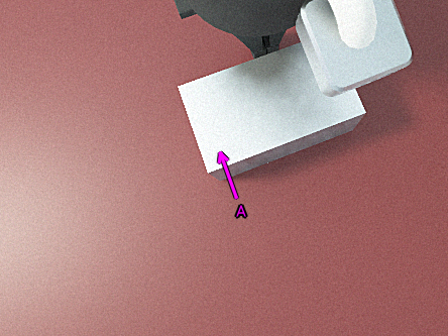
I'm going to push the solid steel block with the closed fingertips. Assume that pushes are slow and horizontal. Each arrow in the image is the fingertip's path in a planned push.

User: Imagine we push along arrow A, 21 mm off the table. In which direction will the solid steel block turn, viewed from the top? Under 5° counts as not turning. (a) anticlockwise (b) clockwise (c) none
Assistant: b
